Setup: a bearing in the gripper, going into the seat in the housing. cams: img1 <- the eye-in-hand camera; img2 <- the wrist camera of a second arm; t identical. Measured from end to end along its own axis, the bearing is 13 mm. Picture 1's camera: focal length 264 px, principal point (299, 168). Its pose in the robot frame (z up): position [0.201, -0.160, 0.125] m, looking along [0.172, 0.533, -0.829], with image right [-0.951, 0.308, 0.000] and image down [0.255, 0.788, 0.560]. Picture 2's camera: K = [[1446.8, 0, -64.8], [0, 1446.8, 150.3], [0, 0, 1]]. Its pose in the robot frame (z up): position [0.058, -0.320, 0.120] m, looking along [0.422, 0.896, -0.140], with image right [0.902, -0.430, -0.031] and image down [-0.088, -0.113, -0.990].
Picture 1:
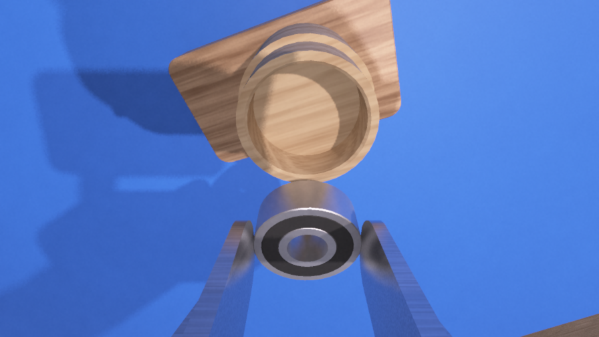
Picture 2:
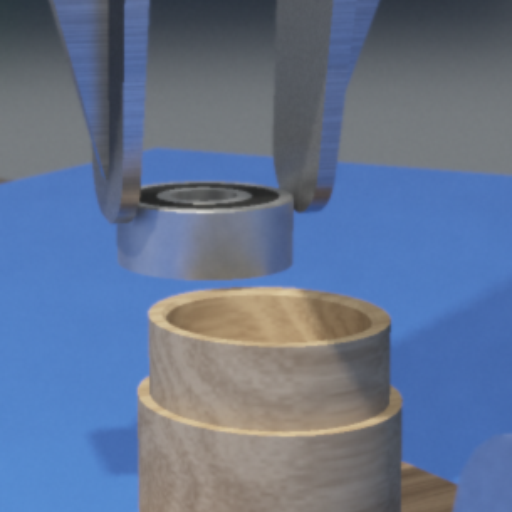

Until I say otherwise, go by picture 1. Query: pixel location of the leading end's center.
(306, 218)
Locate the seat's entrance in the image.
(307, 127)
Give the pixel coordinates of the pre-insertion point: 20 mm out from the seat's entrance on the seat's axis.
(309, 167)
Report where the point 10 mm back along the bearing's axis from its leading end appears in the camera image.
(307, 241)
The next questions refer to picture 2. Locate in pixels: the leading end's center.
(204, 260)
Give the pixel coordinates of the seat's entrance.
(267, 314)
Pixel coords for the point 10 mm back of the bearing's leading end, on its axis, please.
(204, 209)
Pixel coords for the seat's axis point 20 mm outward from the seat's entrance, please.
(267, 197)
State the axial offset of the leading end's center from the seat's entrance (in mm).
2
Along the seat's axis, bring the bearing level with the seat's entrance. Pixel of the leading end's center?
(204, 271)
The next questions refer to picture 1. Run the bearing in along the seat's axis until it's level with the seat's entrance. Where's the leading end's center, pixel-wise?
(306, 214)
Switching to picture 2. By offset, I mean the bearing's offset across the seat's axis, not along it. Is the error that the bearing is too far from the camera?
Yes
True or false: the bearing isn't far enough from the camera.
False
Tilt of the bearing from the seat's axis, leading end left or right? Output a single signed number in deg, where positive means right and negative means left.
0.0
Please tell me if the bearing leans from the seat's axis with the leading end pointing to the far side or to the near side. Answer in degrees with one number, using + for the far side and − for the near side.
0.0
